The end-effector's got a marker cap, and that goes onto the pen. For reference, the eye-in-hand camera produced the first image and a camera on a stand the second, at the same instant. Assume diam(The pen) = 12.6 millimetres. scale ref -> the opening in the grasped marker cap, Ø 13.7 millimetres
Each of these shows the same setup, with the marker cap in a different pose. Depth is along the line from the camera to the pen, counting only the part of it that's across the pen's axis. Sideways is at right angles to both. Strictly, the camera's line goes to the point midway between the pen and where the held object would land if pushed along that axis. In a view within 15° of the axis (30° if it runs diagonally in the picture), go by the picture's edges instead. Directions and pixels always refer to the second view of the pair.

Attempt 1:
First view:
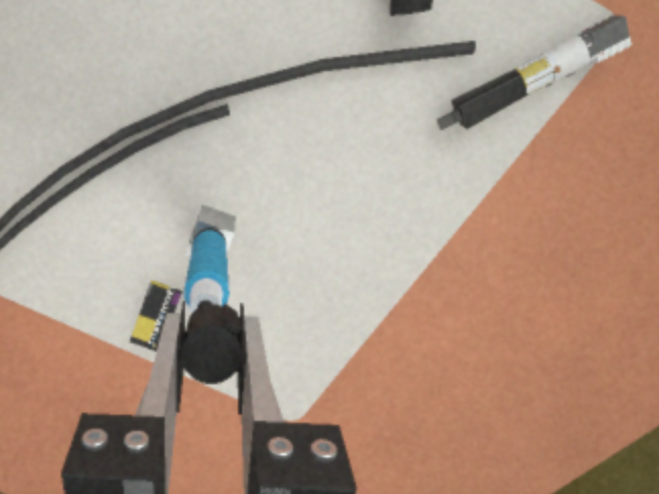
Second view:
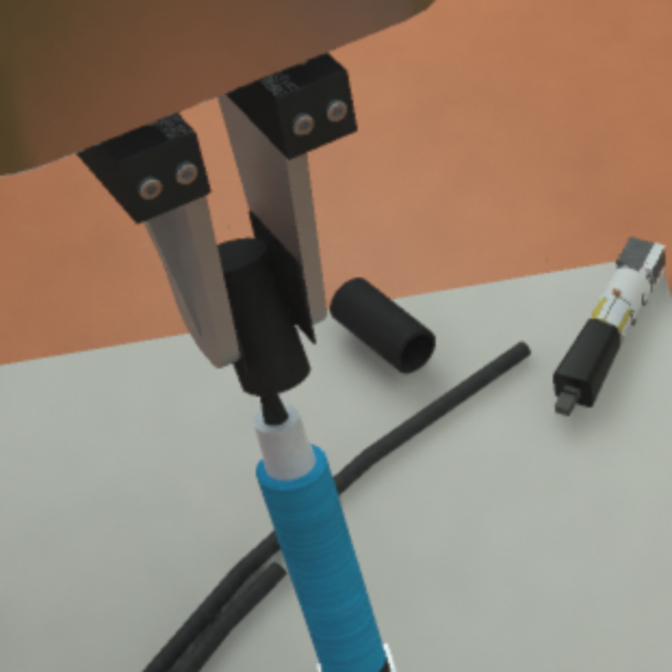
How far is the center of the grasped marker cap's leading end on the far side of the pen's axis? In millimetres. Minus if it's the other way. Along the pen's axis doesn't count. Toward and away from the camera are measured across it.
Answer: -1.7

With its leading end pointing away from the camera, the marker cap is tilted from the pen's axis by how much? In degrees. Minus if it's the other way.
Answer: -9
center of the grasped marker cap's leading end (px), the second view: [276, 378]

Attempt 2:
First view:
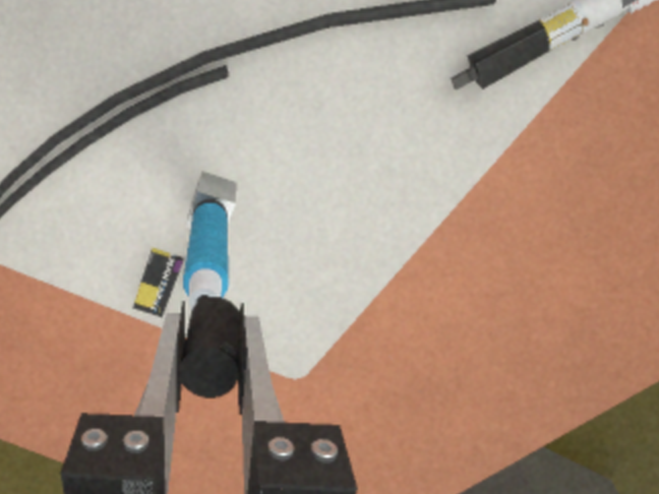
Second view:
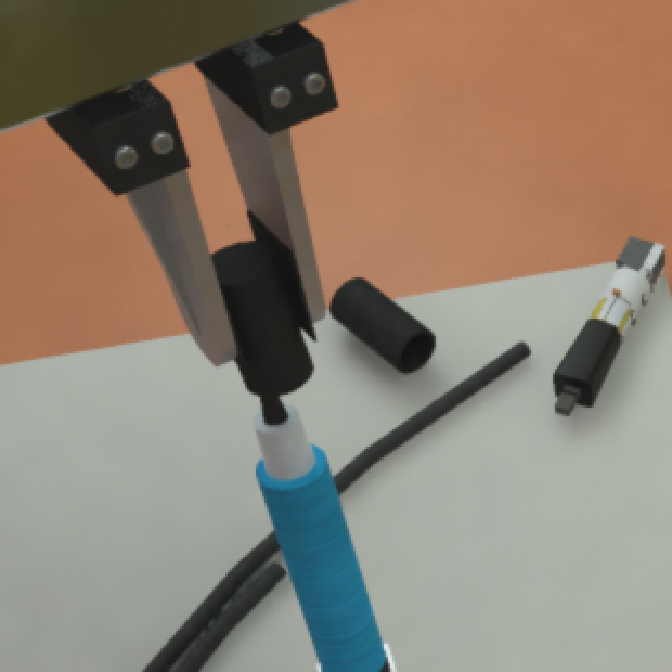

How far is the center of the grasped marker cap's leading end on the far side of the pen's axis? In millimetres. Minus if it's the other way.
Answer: 1.1
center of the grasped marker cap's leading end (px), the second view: [279, 375]

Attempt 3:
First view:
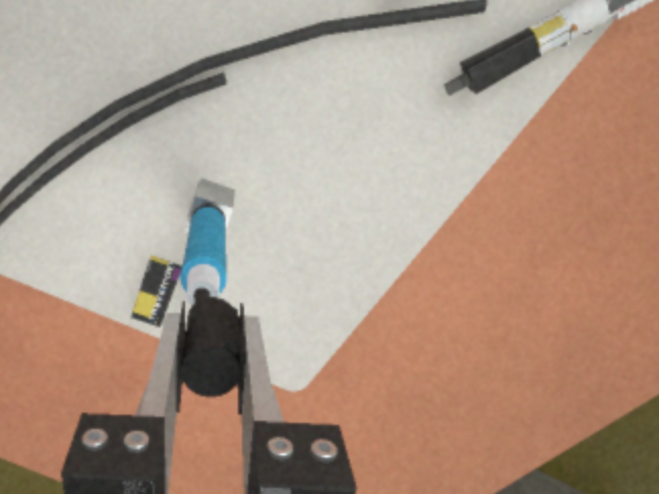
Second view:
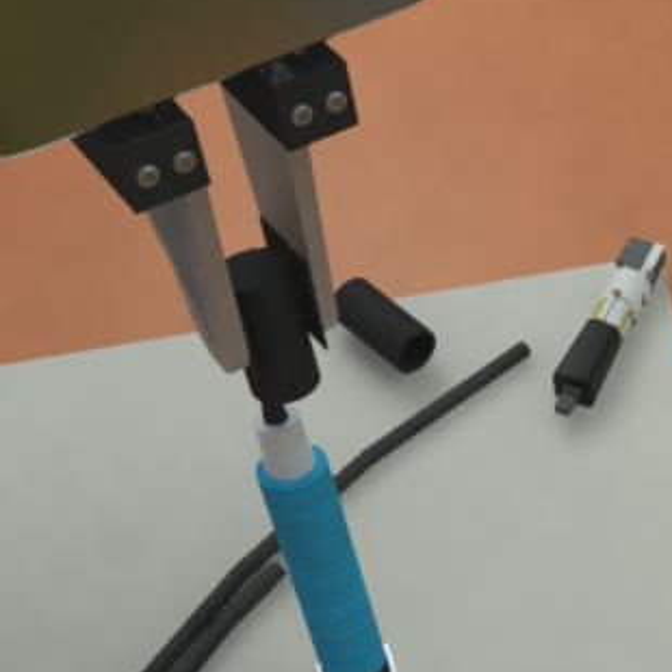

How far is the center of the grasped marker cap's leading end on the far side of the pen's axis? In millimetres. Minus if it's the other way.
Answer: -2.5

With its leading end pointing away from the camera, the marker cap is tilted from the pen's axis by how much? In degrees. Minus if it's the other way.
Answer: 0
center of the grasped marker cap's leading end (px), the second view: [285, 383]

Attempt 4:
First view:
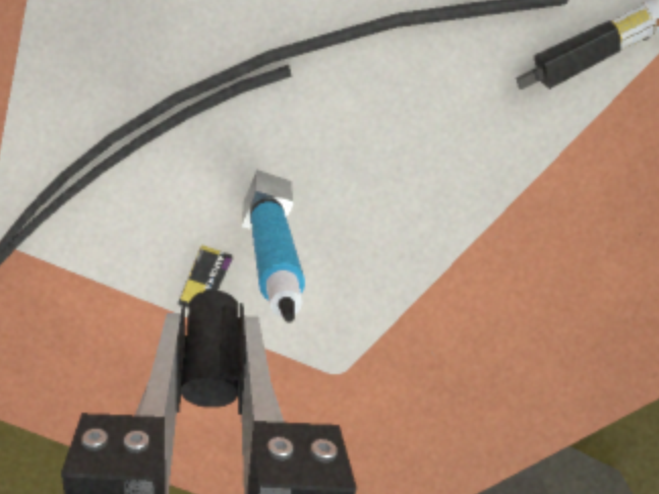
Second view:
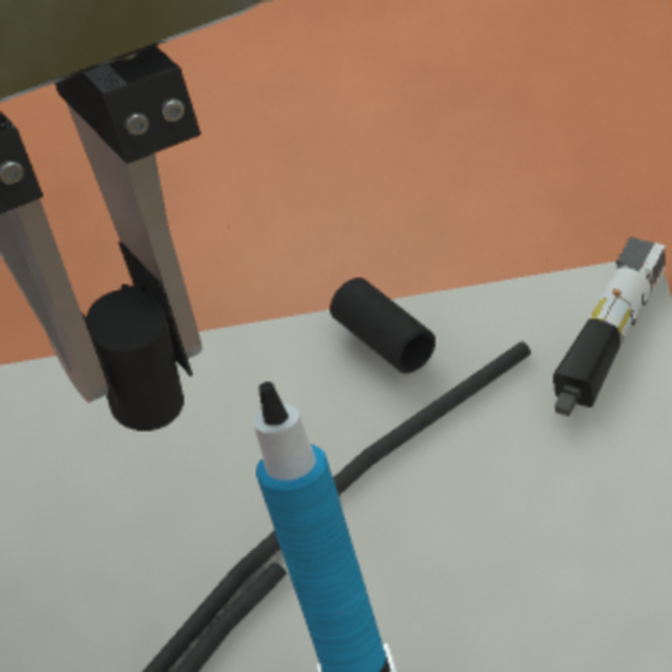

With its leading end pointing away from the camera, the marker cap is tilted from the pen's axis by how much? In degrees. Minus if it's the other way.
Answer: 20
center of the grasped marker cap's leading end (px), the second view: [147, 402]

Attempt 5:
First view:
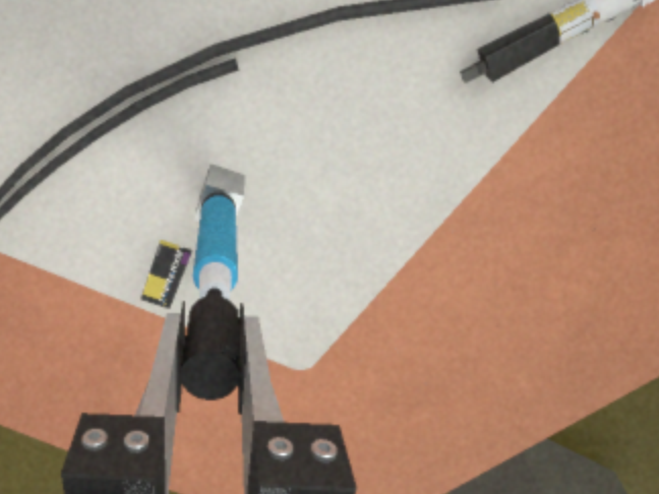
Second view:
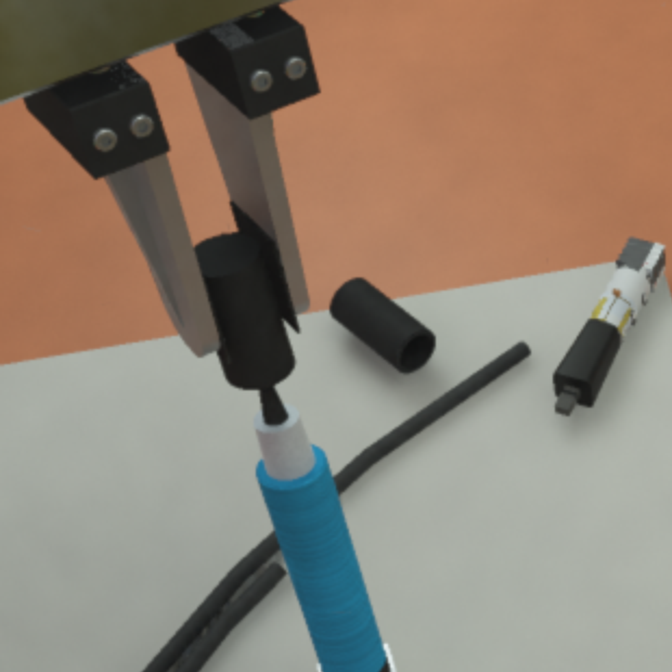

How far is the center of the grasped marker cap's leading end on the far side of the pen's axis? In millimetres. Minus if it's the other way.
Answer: 0.1

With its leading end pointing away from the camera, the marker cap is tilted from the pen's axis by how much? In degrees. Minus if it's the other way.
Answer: 0
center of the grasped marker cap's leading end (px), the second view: [260, 368]
